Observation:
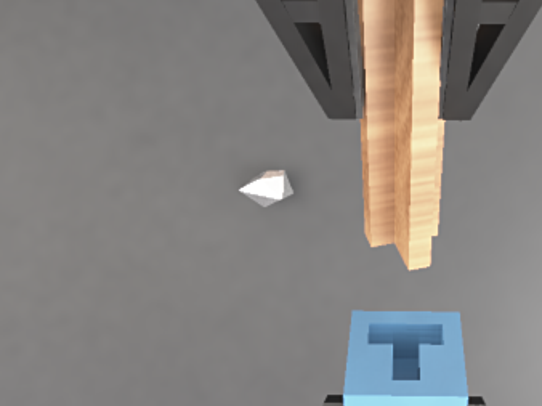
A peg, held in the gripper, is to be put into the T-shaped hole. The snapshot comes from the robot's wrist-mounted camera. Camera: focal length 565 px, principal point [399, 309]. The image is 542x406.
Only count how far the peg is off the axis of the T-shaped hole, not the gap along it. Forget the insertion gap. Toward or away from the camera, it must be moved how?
Toward the camera
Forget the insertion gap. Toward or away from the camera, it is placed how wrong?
Too far away from the camera
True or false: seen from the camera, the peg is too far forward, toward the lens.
False
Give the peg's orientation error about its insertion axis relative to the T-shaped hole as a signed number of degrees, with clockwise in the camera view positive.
-18°
